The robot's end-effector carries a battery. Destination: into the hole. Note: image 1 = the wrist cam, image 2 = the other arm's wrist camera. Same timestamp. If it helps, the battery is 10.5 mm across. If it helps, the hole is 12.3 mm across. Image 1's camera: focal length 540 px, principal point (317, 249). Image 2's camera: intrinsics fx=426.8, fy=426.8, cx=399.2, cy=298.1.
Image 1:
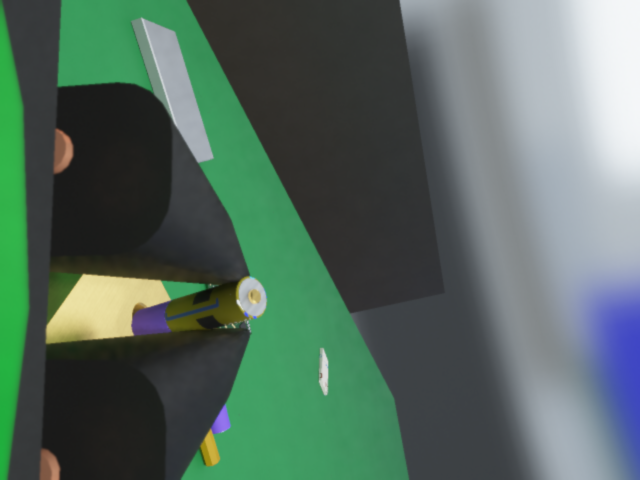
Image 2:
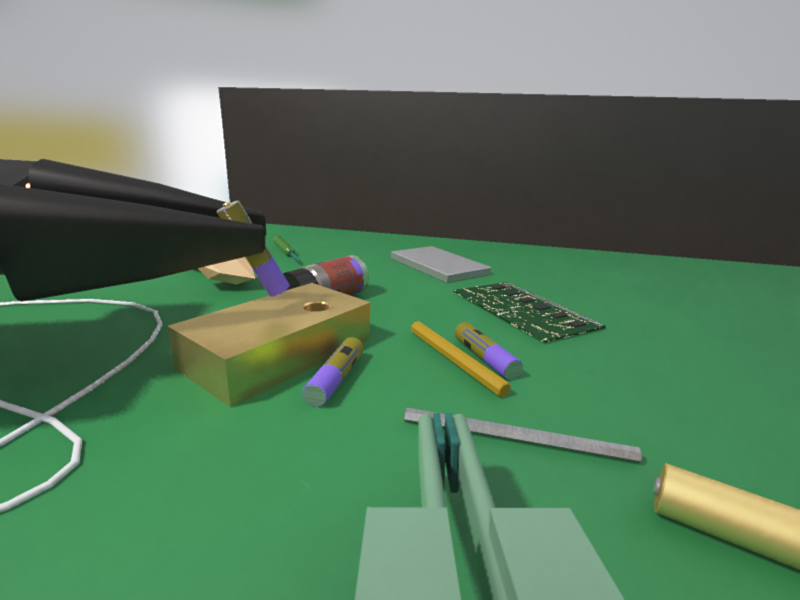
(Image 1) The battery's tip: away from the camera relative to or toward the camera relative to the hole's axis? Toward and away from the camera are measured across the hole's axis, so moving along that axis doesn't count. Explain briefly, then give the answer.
Image 1: tip at (146, 326), hole at (143, 322)
Image 2: tip at (279, 290), hole at (316, 306)
Let g be the gap along the axis, d the offset away from image 1's camera, and s the offset downward in image 1
s ≈ 1.3 mm
In image 1 it looks 0.6 mm out along the axis: 0.88 g + 0.48 d = 0.6
In image 2 it looks -16.7 mm across the axis (right is positive): 0.99 d + 0.13 s = -16.7
Solving: g = 10.0 mm, d = -17.0 mm
So: toward
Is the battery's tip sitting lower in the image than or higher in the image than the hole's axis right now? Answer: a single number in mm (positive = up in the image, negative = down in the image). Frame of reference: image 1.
-1.3
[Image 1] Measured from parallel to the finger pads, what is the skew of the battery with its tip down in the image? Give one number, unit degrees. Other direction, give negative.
10
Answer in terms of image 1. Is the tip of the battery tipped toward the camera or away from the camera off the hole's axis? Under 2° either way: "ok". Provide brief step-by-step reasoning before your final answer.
If it were straight, the battery would be seen about 62° from end-on
It's seen about 36° from end-on
Its back end leans 62 - 36 = 26° toward the camera, so its tip points away from the camera
So: away
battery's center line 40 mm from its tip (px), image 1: (241, 300)
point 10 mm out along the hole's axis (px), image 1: (171, 316)
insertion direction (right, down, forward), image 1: [-0.96, 0.23, 0.17]
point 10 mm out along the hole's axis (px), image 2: (316, 287)
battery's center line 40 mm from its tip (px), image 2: (232, 214)
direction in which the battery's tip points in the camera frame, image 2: [0.39, 0.82, 0.42]
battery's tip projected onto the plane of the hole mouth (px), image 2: (281, 310)
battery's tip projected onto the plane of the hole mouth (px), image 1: (115, 333)
